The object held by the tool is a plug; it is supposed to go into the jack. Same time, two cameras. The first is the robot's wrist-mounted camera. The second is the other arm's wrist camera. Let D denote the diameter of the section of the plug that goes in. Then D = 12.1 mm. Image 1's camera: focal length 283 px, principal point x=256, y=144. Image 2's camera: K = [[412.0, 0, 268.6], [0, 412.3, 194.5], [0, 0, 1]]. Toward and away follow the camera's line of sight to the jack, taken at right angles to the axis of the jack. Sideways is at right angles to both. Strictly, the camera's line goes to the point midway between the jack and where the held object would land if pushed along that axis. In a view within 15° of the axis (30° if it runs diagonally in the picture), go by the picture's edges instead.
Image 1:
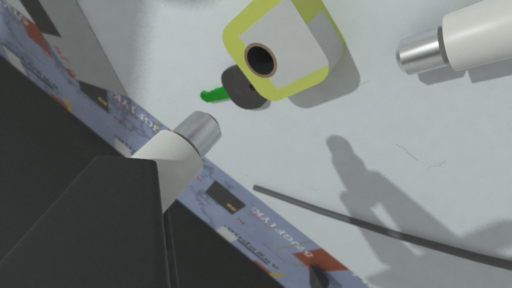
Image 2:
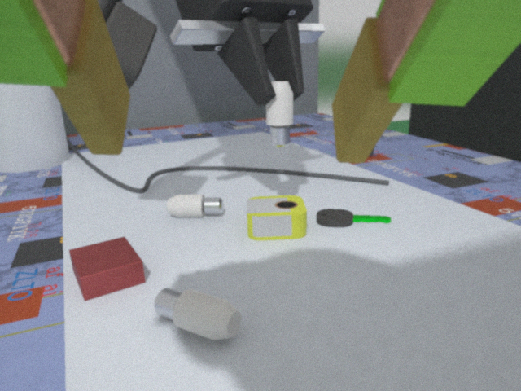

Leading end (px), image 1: x=209, y=122
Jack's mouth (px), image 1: x=260, y=61
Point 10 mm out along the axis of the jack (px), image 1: x=247, y=73
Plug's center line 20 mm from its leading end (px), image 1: x=166, y=165
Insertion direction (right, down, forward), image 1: [0.52, -0.65, 0.56]
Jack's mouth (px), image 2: x=286, y=204
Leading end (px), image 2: x=280, y=145
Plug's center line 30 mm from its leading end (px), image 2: x=279, y=97
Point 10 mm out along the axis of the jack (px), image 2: x=286, y=190
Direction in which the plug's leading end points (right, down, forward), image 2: [0.03, 0.94, 0.33]
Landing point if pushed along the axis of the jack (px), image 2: x=281, y=203
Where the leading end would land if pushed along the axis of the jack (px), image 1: x=269, y=63
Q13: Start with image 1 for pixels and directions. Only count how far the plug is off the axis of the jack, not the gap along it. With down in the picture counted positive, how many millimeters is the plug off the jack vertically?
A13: 3 mm
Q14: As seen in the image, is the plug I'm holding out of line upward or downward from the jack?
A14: downward
